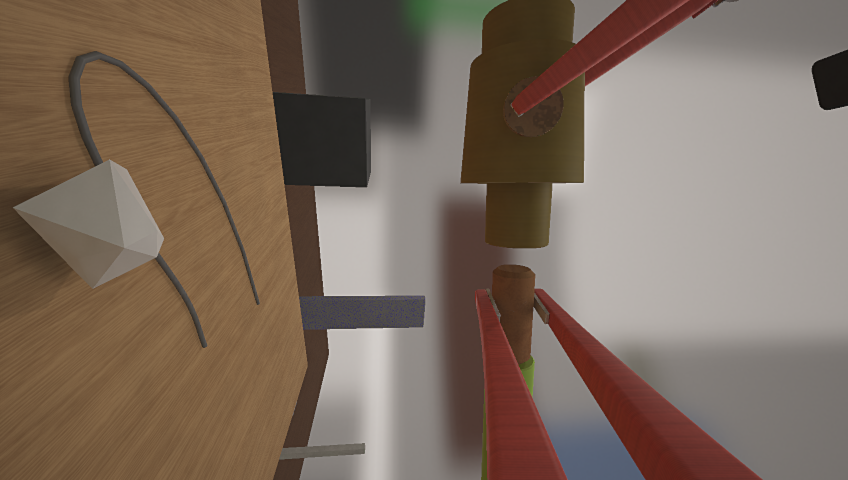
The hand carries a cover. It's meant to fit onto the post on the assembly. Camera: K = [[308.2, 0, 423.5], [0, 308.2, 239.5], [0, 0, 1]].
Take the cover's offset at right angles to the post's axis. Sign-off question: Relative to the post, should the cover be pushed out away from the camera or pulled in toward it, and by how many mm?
Out away from the camera, 5.4 mm
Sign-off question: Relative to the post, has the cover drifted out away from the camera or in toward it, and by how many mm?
In toward the camera, 5.4 mm
